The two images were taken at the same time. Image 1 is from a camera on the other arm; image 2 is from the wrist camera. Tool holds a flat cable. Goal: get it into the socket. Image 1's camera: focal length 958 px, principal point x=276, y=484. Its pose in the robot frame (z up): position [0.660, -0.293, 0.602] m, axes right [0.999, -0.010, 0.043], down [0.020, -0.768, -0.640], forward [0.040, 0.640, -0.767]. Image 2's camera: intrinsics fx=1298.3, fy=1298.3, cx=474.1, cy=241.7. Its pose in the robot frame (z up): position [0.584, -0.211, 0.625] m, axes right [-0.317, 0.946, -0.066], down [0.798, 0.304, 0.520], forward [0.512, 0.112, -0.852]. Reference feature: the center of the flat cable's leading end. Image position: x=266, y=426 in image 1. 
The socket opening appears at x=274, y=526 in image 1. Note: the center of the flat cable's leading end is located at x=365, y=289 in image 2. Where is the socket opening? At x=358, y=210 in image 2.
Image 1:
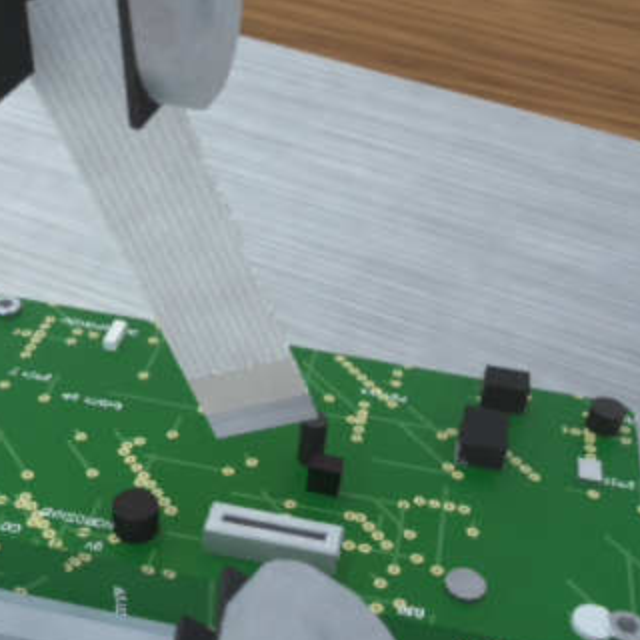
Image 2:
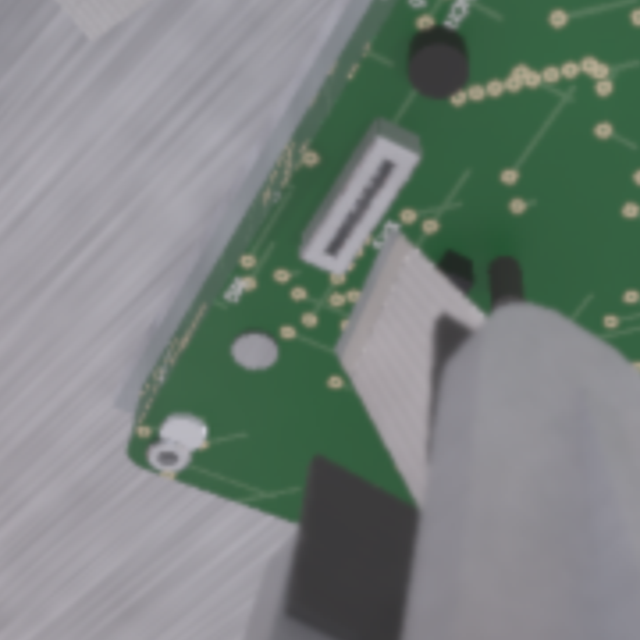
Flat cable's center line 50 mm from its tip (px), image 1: x=90, y=58
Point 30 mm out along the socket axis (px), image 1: x=290, y=358
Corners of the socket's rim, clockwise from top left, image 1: x=224, y=512, x=327, y=533, x=325, y=539, x=221, y=519
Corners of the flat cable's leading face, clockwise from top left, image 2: x=391, y=226, x=397, y=229, x=340, y=352, x=334, y=349
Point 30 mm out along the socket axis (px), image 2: x=351, y=375
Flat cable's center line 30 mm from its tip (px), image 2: x=426, y=373
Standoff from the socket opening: 18 mm
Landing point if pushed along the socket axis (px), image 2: x=369, y=196
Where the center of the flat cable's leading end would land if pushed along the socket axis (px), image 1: x=258, y=522

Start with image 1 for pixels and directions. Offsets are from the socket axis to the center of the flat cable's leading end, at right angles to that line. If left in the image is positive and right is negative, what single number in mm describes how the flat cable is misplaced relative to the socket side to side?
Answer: +2 mm

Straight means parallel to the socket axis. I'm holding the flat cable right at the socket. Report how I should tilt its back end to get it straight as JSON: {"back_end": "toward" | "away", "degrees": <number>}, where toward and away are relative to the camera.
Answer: {"back_end": "toward", "degrees": 3}

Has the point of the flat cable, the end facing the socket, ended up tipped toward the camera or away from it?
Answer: Toward the camera

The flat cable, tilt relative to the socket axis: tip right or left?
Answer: Right

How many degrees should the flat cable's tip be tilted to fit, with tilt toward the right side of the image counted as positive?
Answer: -25°

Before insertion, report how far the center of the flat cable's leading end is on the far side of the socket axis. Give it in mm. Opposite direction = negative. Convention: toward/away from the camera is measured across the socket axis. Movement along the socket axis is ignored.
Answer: 0

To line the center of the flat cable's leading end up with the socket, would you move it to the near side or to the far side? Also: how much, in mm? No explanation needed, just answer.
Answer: 0 mm

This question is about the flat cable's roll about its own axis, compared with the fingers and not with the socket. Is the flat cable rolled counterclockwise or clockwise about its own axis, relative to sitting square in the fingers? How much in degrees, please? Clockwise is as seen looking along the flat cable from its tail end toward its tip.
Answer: Counterclockwise, 8 deg

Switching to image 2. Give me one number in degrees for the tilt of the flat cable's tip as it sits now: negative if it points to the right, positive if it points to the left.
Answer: +10°
